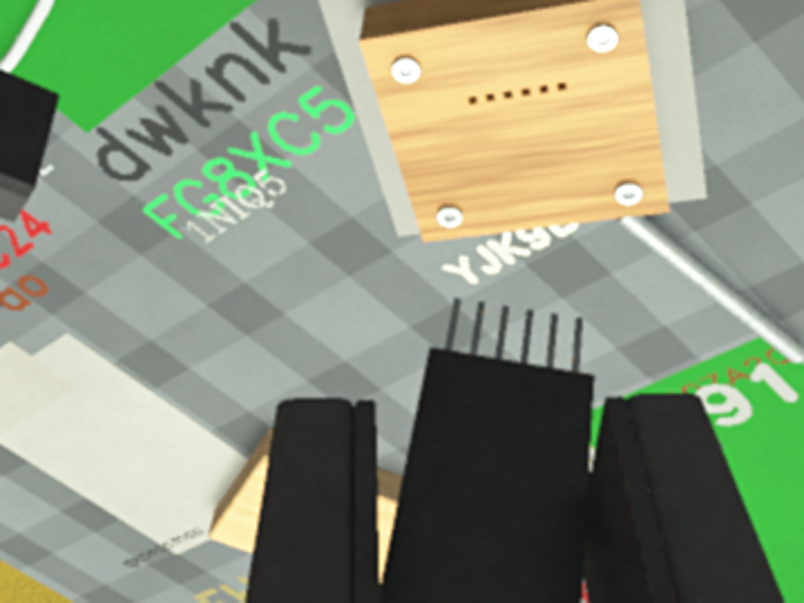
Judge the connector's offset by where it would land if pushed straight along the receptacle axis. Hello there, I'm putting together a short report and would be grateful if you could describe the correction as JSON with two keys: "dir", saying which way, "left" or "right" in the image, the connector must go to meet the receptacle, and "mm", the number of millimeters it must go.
{"dir": "right", "mm": 0.7}
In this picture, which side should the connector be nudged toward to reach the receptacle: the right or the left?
It should be nudged toward the right.
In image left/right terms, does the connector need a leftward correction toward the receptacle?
No
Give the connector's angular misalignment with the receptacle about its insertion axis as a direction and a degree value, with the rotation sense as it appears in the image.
clockwise 14 deg
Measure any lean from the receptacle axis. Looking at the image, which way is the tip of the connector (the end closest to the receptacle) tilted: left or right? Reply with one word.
right
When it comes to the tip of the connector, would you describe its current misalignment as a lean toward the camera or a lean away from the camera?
Toward
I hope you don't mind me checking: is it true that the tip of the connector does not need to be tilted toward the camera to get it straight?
Yes
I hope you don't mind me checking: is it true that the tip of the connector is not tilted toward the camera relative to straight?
No
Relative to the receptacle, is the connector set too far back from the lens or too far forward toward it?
Too far forward toward the lens, 4.3 mm.
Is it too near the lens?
Yes
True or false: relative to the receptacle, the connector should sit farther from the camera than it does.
True
